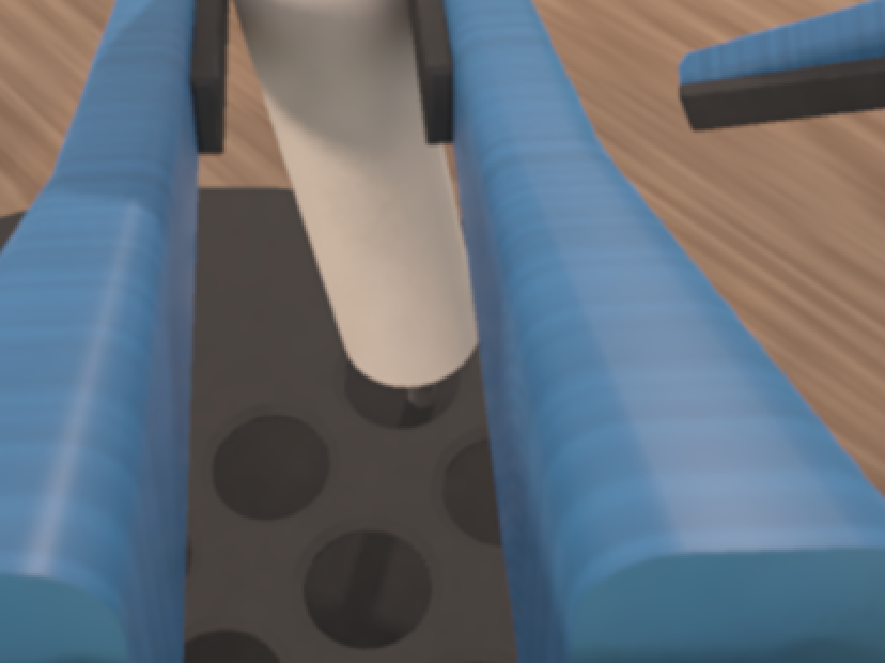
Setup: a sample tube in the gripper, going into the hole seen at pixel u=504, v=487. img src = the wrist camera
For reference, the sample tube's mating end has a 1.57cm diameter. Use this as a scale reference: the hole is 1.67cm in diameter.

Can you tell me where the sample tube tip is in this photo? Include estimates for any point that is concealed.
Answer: (412, 331)

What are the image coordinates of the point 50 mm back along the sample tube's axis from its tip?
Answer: (330, 27)

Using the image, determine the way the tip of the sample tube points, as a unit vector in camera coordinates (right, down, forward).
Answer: [0.23, 0.68, 0.70]

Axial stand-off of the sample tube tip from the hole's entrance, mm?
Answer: 42.8 mm

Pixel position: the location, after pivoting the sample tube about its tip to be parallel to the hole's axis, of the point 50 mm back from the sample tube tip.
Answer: (365, 9)

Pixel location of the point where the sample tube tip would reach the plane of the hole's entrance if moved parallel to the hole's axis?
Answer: (440, 524)

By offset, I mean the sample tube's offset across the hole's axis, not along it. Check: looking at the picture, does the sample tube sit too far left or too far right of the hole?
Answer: Too far left

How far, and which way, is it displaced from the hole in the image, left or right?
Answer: 9.0 mm left

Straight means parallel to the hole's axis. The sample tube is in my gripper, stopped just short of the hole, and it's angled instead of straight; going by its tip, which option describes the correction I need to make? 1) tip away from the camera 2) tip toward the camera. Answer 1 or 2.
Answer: 2

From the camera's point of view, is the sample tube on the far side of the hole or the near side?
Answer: The near side

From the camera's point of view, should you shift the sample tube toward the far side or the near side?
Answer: The far side

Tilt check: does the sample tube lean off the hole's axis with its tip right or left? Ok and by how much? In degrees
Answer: right, 4°

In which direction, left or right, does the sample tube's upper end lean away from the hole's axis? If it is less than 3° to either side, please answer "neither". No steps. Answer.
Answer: left
